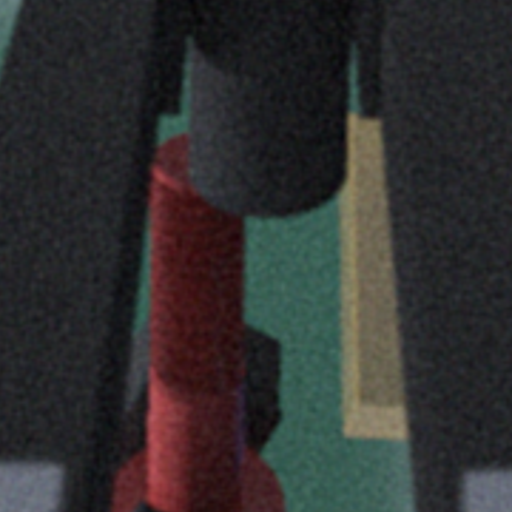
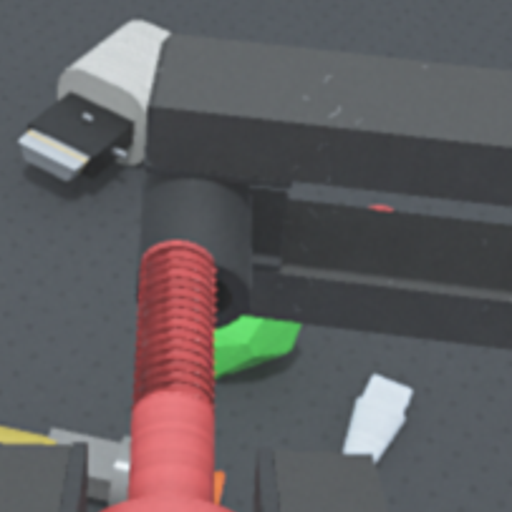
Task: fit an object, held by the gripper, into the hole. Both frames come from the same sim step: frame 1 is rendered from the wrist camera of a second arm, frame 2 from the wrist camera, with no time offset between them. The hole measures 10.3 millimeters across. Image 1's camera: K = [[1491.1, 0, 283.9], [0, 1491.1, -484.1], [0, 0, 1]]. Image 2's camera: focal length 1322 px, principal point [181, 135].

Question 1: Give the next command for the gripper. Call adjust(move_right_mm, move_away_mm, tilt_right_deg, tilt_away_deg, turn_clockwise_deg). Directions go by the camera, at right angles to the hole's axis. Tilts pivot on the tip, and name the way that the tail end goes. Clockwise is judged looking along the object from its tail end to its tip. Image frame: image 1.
adjust(6.9, -2.6, 0, 0, 0)
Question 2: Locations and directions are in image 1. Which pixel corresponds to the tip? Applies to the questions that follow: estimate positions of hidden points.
[199, 156]
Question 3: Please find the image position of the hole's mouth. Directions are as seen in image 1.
[268, 171]
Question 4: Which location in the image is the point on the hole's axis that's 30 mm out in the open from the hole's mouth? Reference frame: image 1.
[263, 437]
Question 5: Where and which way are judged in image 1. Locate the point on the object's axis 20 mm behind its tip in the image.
[197, 333]
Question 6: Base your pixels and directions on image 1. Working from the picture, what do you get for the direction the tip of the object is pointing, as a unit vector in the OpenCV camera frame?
[0.02, -0.98, -0.17]
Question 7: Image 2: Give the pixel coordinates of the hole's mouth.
[194, 298]
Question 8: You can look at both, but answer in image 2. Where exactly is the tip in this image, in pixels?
[177, 264]
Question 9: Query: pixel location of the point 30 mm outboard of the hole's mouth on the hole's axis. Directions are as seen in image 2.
[190, 494]
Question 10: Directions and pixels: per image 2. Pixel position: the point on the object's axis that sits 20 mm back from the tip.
[173, 389]
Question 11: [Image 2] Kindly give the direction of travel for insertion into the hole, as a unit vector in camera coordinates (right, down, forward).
[0.02, -0.69, 0.73]
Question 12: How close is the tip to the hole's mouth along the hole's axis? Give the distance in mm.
0.2 mm
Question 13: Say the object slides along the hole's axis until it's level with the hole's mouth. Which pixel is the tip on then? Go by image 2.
[177, 263]
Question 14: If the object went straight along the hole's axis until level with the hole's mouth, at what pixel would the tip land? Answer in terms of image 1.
[199, 155]
